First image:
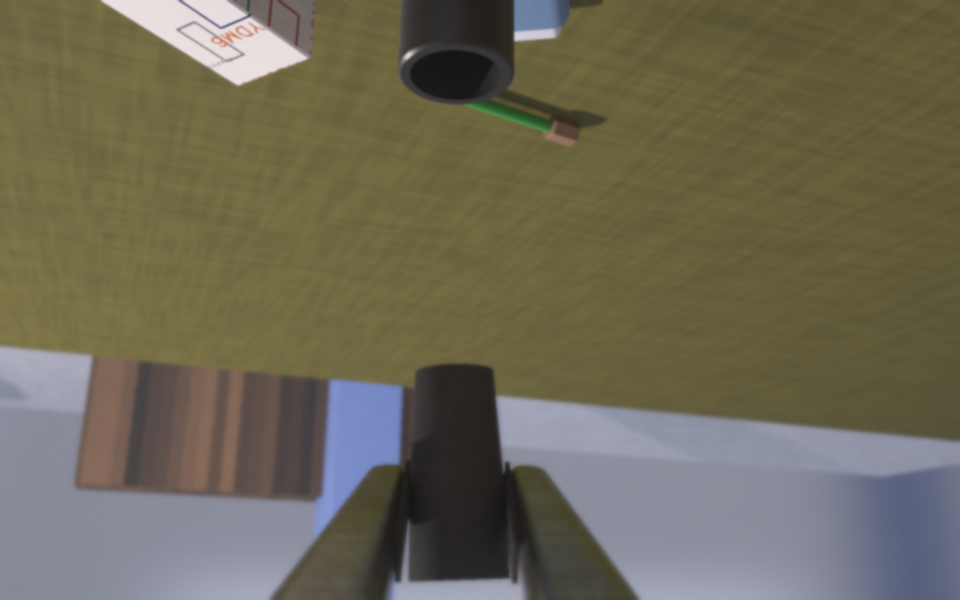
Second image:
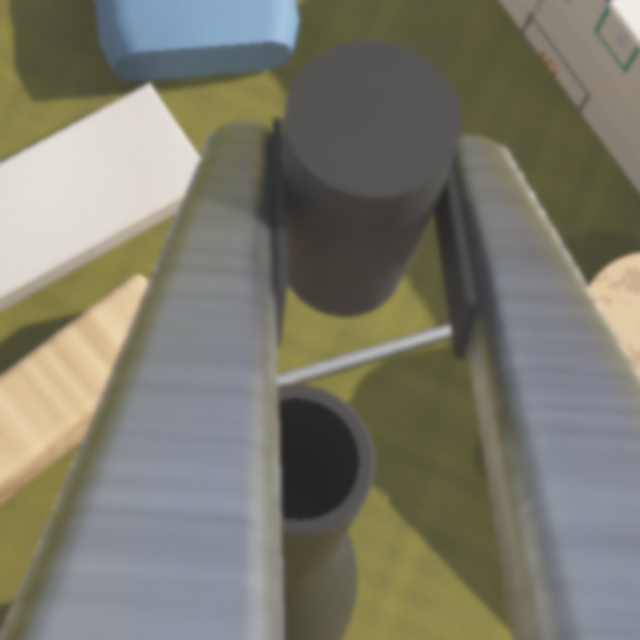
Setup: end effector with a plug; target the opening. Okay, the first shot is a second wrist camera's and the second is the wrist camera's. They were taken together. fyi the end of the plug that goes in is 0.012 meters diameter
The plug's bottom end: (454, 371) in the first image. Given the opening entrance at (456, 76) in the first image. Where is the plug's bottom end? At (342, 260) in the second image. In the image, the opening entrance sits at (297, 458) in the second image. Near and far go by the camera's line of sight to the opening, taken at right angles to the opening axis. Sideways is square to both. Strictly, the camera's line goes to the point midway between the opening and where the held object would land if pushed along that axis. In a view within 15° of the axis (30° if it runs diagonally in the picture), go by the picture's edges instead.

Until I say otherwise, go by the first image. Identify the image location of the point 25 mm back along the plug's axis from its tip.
(459, 570)
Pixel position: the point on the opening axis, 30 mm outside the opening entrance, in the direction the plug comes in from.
(451, 280)
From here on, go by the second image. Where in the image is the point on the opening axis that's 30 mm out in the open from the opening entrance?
(332, 371)
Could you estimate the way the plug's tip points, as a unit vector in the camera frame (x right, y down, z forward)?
[0.01, 0.46, 0.89]
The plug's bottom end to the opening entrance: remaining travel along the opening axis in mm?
40.3 mm
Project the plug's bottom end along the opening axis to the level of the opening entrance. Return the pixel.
(294, 396)
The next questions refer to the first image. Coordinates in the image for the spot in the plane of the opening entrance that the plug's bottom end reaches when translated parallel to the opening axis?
(460, 100)
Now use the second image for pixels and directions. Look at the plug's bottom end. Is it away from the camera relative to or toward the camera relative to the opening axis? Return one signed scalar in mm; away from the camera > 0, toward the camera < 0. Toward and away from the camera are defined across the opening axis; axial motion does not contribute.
6.0
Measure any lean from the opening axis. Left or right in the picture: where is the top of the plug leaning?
Left
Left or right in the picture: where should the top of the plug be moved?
Right
